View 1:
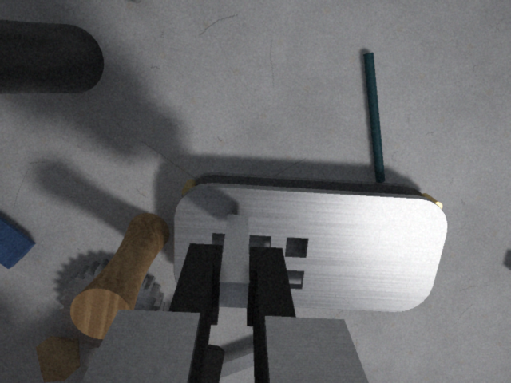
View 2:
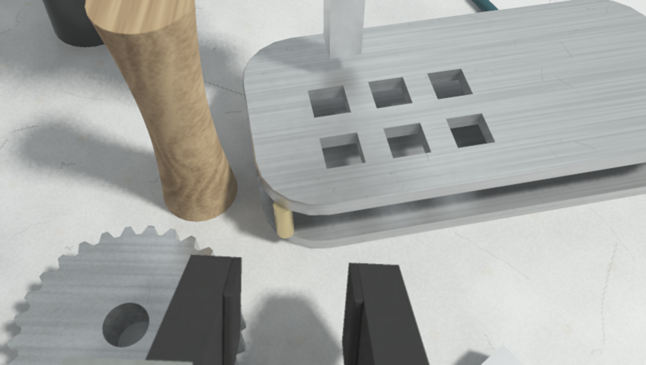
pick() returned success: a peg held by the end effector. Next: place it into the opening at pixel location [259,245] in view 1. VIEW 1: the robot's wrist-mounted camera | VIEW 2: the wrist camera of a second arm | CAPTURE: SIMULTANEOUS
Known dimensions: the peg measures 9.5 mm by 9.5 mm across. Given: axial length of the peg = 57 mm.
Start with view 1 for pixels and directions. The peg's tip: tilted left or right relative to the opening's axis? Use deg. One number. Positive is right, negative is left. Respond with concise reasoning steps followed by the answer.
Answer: Tip at (237, 223)
50 mm back along its center line: (234, 283)
If it were straight, that would be at (234, 283)
The difference has a component of 0.0 px left
At about 2.97 px/mm, that's 0.0 / 2.97 = 0.0 mm
Its tail end leans asin(0.0 / 50) = 0° that way
Answer: 0
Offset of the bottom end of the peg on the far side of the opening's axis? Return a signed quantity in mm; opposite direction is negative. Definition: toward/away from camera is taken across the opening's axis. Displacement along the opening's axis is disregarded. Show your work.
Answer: View 1: tip at (237, 223), opening at (259, 245)
View 2: tip at (342, 46), opening at (390, 92)
Let g be the gap along the axis, d the offset away from view 1's camera, and s the offset to the right in view 1
s ≈ -10.5 mm
In view 1 it looks -10.6 mm out along the axis: 0.45 g + 0.89 d + 0.05 s = -10.6
In view 2 it looks 11.9 mm out along the axis: 0.69 g - 0.66 d + 0.31 s = 11.9
Solving: g = 7.5 mm, d = -15.1 mm
Answer: -15.1
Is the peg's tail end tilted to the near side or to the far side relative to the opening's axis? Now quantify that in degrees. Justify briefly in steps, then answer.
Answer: Tip at (237, 223)
50 mm back along its center line: (234, 283)
If it were straight, that would be at (234, 283)
The difference has a component of 0.0 px to the far side
At about 2.58 px/mm, that's 0.0 / 2.58 = 0.0 mm
Its tail end leans asin(0.0 / 50) = 0° that way
Answer: 0°
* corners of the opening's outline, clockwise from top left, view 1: (249, 235), (271, 236), (269, 255), (248, 254)
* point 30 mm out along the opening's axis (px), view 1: (262, 278)
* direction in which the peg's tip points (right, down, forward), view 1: [-0.01, -0.32, 0.95]
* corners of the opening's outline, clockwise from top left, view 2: (367, 81), (402, 76), (412, 103), (376, 108)
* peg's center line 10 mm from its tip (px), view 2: (343, 19)
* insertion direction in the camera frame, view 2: [0.01, 0.57, 0.82]
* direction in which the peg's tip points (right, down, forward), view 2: [0.01, 0.57, 0.82]
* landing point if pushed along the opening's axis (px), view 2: (341, 64)
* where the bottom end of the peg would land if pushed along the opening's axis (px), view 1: (237, 217)
